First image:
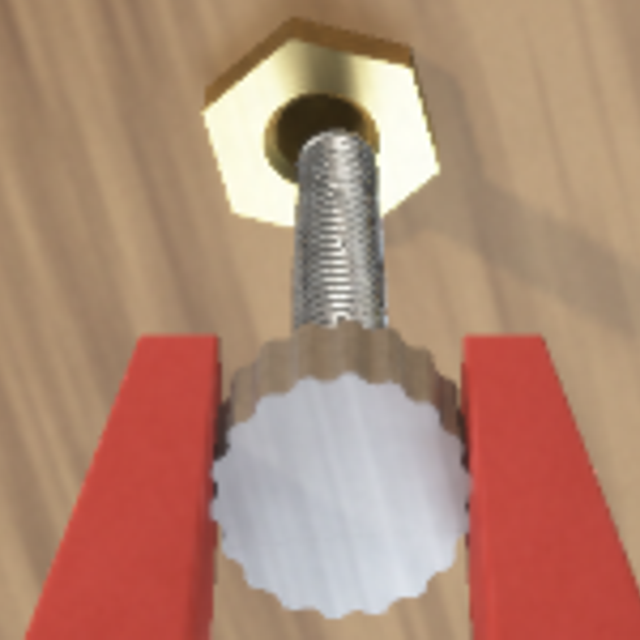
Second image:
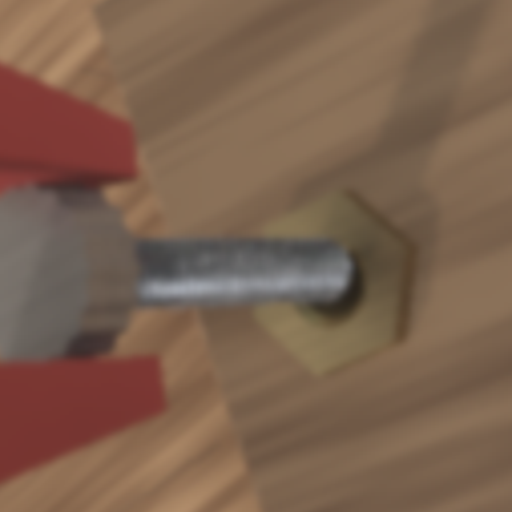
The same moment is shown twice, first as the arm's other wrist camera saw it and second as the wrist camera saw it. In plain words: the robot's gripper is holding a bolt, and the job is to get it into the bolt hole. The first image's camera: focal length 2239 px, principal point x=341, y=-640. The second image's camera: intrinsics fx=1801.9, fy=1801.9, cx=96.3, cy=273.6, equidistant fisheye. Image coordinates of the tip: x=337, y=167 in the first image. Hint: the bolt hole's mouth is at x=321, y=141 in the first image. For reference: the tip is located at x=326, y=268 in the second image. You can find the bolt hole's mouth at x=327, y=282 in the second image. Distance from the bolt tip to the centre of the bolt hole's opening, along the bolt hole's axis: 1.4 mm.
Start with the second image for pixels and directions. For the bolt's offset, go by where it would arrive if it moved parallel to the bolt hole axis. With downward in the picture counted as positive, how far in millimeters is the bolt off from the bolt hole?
-1 mm
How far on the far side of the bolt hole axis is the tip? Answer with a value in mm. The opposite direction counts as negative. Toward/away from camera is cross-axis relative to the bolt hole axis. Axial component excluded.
-1
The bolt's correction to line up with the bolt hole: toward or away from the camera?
Away
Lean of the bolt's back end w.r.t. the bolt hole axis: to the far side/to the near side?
far side
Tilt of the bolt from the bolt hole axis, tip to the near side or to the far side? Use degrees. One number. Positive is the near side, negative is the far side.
10
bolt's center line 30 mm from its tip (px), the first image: x=341, y=490
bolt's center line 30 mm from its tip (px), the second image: x=31, y=275
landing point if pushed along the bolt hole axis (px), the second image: x=334, y=268
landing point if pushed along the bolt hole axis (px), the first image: x=337, y=152
